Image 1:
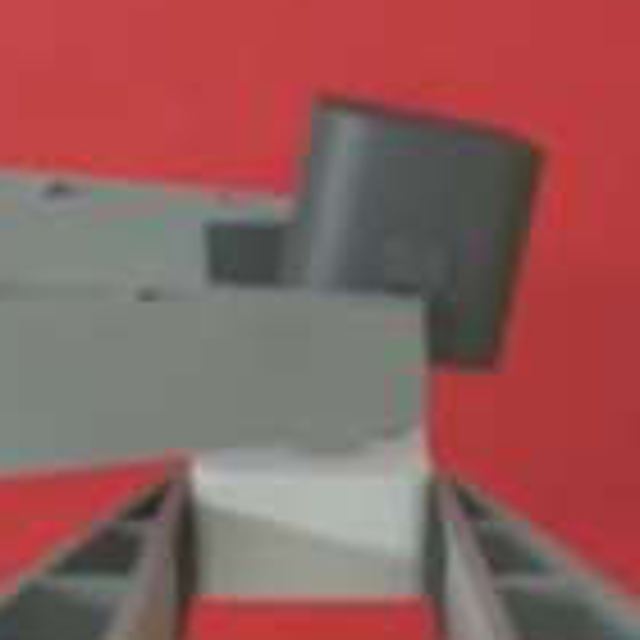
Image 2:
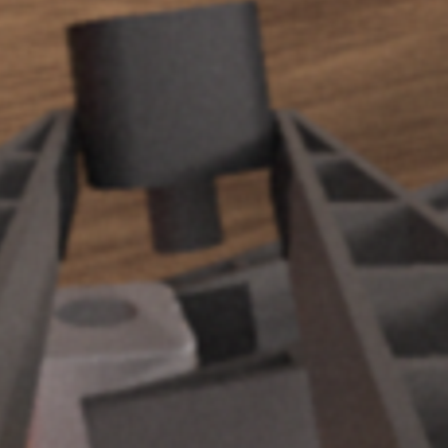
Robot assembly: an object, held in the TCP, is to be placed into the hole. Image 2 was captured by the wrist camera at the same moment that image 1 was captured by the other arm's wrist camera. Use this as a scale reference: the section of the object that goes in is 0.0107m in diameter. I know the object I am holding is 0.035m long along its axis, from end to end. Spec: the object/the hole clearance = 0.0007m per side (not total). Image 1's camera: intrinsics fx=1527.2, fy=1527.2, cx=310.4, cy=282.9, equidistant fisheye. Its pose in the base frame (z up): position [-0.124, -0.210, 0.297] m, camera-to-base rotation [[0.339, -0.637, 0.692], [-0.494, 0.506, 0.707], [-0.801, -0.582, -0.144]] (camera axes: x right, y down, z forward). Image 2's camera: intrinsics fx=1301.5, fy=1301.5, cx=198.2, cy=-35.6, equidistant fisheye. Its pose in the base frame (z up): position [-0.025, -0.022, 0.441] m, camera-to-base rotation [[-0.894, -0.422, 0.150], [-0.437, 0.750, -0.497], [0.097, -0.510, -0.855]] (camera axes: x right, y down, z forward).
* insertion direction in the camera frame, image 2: [0.02, 0.99, 0.11]
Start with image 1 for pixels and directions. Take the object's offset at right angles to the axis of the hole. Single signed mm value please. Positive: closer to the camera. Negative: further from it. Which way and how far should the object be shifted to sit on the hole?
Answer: -14.2
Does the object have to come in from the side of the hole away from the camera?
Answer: No
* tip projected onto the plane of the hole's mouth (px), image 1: (363, 485)
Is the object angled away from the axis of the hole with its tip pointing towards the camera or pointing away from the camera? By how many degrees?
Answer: 5° towards
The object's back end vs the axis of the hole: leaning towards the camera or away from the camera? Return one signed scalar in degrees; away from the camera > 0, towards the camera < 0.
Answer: 5
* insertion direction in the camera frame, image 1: [0.00, 0.96, 0.28]
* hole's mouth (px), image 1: (329, 438)
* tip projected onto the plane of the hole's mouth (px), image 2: (189, 296)
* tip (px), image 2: (188, 247)
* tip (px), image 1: (364, 422)
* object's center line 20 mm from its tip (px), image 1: (399, 251)
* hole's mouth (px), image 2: (96, 312)
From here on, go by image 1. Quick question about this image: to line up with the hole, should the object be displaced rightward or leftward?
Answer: It should be displaced leftward.
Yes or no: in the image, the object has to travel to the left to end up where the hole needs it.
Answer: Yes
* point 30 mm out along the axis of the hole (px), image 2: (88, 111)
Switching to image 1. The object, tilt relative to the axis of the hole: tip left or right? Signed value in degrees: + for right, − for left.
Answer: -11
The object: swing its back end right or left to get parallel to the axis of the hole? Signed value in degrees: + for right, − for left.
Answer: -11
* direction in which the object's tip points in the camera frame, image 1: [-0.19, 0.96, 0.20]
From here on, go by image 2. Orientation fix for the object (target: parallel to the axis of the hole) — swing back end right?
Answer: yes
